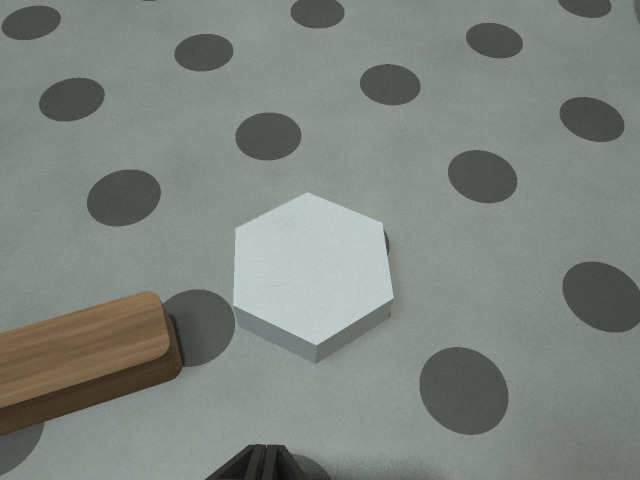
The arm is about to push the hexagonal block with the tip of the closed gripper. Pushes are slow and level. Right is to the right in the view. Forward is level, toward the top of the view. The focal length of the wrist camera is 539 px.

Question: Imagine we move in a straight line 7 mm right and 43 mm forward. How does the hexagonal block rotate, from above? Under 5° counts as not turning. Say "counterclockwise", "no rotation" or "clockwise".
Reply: no rotation
